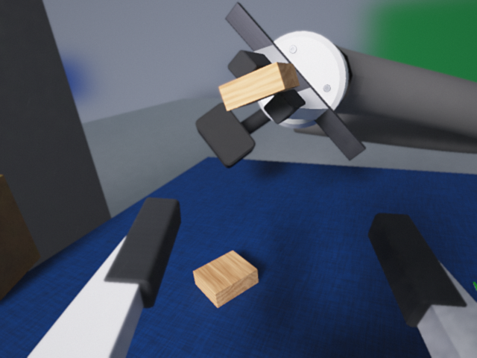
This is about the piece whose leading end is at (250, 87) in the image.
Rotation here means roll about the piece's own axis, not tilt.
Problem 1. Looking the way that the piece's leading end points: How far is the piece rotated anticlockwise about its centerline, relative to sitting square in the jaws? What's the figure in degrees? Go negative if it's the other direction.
24
